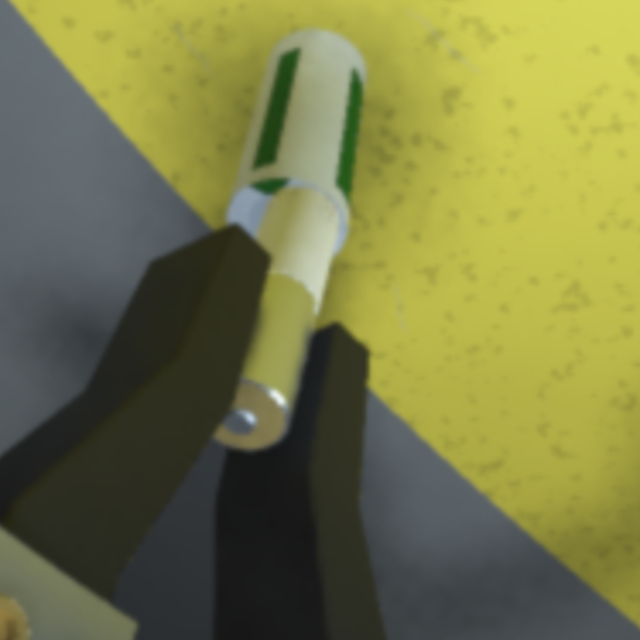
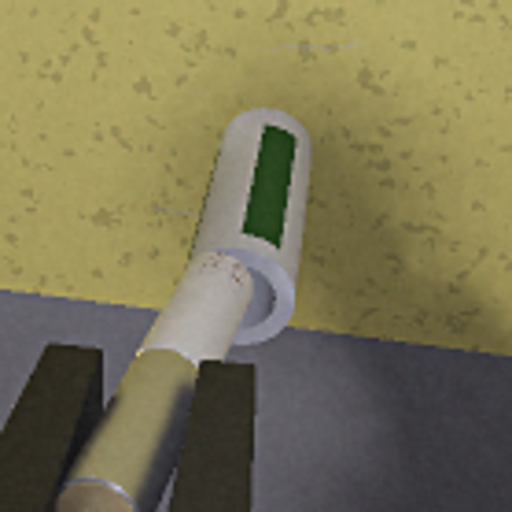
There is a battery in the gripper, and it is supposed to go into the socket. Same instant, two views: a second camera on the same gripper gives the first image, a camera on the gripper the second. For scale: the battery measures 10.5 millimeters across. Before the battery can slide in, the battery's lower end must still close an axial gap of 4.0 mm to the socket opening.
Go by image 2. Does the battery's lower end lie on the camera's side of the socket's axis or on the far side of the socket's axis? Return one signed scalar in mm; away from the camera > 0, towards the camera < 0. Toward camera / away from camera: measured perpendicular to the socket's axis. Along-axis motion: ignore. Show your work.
Image 2: tip at (219, 282), socket at (237, 296)
Image 1: tip at (302, 216), socket at (286, 224)
Let g be the gap along the axis, d the offset away from image 2's camera, and s the offset to the right in image 2
s ≈ -3.0 mm
In image 2 it looks -1.4 mm out along the axis: 0.63 g + 0.78 d + 0.01 s = -1.4
In image 1 it looks 2.0 mm across the axis (right is positive): -0.77 d + 0.64 s = 2.0
Solving: g = 4.1 mm, d = -5.1 mm
Answer: -5.1
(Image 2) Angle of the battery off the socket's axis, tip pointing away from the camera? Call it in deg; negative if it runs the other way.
2
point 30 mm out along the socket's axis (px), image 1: (258, 374)
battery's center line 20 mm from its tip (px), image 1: (278, 295)
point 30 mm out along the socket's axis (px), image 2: (205, 458)
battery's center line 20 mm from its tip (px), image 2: (173, 372)
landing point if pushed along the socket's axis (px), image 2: (223, 265)
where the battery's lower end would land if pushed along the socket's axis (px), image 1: (305, 199)
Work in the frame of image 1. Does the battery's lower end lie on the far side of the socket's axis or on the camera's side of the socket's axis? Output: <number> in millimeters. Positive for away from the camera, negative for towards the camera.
-5.5
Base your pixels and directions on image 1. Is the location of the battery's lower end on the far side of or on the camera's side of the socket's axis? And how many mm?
5.5 mm to the camera's side
